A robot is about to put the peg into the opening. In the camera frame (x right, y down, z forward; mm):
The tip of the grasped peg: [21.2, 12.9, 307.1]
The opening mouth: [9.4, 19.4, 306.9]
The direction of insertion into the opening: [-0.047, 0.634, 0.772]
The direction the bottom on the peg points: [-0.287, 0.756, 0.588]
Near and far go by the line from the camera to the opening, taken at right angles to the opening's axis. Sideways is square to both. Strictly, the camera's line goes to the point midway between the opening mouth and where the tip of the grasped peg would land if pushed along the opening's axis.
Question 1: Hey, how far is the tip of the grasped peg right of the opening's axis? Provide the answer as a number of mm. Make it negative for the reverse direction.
+10.8
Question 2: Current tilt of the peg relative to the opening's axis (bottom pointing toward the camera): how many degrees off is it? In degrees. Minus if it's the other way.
+15
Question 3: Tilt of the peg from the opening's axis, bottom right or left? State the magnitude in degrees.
Left, 12°
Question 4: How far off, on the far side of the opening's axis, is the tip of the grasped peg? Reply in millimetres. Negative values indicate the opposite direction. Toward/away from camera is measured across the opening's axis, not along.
+6.8
